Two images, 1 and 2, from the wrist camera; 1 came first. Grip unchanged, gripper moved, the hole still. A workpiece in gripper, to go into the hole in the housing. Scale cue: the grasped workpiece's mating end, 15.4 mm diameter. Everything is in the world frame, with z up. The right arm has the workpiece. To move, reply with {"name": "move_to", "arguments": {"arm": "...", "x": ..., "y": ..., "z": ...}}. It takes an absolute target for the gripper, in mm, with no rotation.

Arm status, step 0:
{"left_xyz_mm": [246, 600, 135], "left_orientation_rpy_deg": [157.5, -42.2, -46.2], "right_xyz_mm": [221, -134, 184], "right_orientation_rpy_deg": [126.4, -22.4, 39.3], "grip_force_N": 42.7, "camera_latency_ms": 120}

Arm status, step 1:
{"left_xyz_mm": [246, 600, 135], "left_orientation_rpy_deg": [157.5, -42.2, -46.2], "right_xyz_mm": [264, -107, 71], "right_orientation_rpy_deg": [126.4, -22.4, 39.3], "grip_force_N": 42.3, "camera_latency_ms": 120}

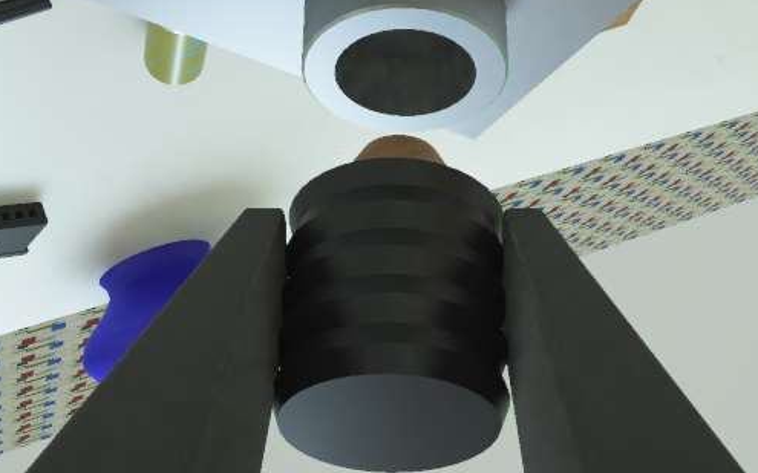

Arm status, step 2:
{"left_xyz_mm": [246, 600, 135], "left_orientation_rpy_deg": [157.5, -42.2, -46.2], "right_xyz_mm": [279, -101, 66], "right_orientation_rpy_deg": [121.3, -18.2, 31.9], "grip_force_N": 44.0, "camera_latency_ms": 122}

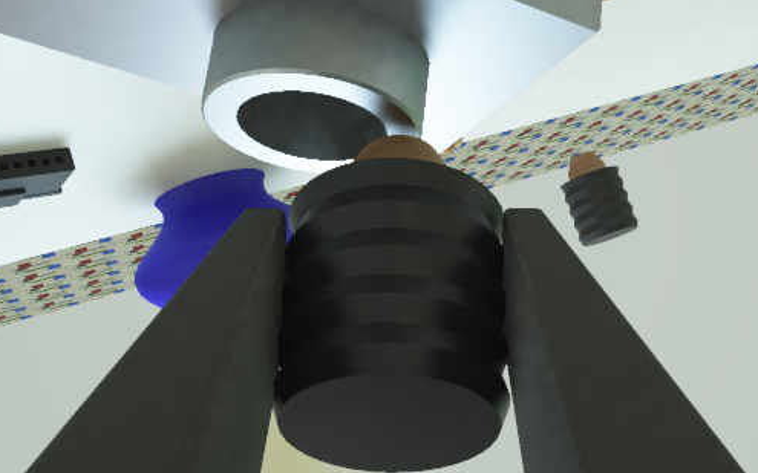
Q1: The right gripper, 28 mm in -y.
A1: {"name": "move_to", "arguments": {"arm": "right", "x": 279, "y": -129, "z": 66}}
